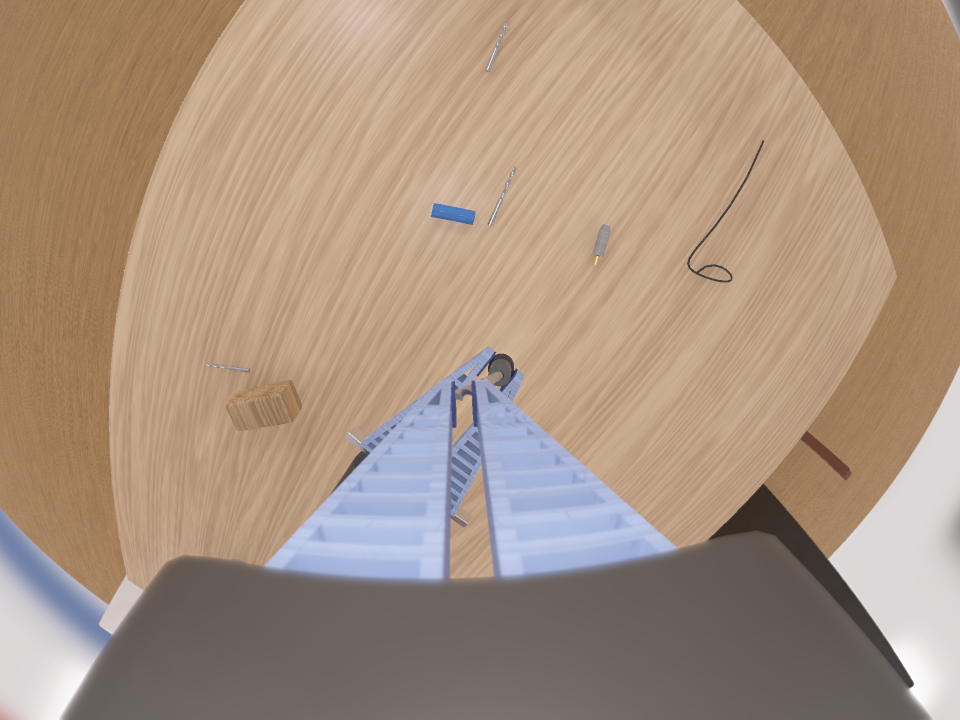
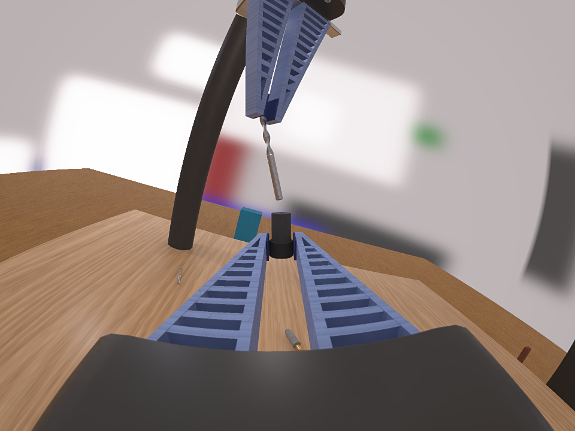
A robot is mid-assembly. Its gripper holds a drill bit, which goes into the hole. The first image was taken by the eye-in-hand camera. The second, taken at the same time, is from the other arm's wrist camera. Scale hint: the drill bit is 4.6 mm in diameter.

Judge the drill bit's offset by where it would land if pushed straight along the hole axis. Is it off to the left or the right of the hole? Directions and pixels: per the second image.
left

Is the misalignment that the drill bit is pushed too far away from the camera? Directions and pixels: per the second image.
Yes

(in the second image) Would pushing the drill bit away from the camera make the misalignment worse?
Yes

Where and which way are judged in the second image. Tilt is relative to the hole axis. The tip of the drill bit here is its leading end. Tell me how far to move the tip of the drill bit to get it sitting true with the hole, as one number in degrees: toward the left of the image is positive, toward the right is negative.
12°

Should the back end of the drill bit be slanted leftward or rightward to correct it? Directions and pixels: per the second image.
It should be slanted rightward.

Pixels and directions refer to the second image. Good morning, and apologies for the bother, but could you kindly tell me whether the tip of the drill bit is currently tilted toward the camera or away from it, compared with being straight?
Away

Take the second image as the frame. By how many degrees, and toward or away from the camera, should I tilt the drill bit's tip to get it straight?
2 degrees, toward the camera.
